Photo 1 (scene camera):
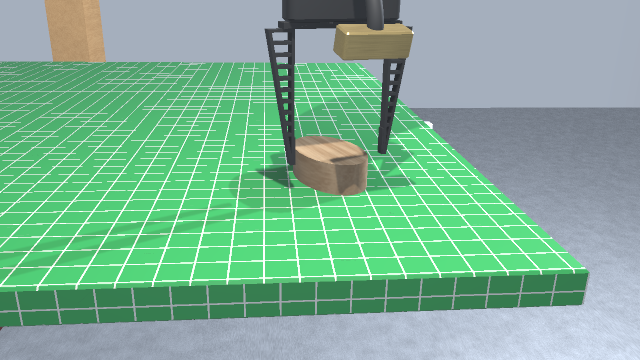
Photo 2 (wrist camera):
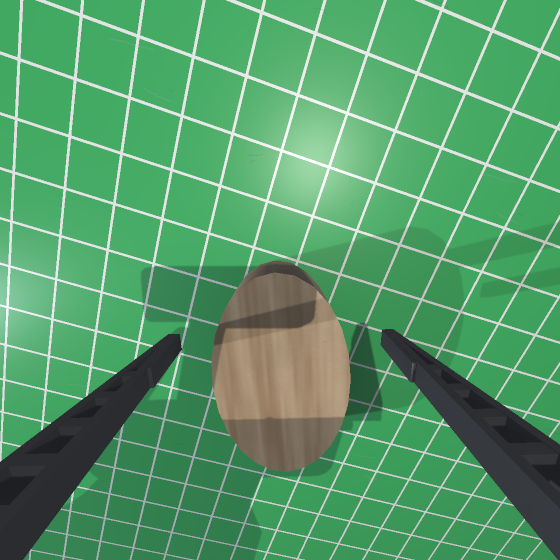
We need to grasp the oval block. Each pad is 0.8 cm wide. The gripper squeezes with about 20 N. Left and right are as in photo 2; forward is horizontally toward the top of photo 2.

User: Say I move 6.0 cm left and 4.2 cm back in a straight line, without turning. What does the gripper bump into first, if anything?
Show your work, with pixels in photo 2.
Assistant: Path of the gripper's tip: (281, 339) to (162, 415)
Height above the table: 2.7 cm to 2.7 cm
After 1.8 cm, a finger hits the oval block at (349, 368).
Answer: The oval block
